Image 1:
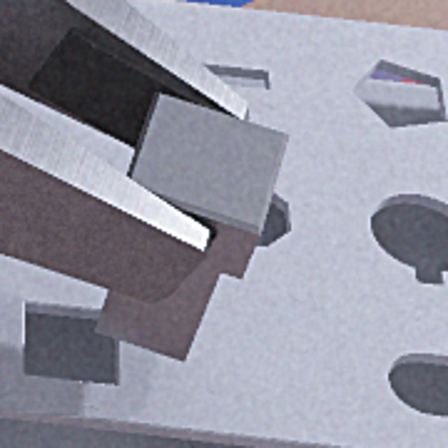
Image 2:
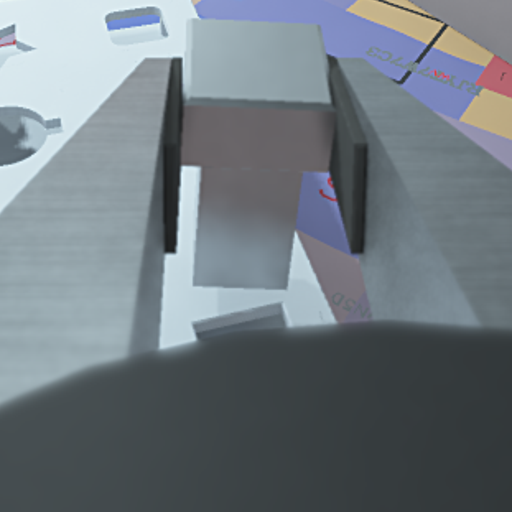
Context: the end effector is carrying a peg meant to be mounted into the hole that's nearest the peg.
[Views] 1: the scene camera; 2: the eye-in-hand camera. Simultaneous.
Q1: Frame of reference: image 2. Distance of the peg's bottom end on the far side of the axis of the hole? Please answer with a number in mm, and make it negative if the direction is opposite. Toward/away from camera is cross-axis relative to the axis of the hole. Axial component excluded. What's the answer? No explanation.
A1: 12.8
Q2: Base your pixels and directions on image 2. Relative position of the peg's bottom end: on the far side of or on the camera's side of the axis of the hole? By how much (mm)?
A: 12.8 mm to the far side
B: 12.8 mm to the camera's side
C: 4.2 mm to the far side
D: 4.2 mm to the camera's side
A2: A
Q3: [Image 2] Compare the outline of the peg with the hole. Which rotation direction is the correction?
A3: Counterclockwise
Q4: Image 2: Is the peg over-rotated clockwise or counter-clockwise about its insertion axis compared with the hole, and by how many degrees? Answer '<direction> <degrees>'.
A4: clockwise 15
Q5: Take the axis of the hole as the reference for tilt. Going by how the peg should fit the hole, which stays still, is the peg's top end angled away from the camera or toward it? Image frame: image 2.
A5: The top end is angled 2 degrees away from the camera.
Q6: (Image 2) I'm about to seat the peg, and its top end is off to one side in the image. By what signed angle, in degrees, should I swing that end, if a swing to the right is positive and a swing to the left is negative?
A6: -3°
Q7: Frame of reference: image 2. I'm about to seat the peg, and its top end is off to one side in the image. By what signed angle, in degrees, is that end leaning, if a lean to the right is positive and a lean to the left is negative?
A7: 3°
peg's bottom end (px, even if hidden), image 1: (149, 315)
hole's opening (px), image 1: (71, 342)
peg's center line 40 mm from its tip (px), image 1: (197, 187)
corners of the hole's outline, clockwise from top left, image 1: (24, 301), (116, 312), (118, 384), (24, 373)
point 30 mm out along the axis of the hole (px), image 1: (99, 243)
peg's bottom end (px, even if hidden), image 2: (238, 255)
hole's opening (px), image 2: (251, 352)
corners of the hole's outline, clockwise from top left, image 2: (193, 323), (281, 303), (313, 383), (218, 406)
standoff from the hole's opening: 12.0 mm
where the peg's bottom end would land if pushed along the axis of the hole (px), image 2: (237, 297)
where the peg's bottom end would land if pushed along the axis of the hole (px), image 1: (136, 353)
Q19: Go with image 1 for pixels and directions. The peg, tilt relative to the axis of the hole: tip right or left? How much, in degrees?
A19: left, 1 degree
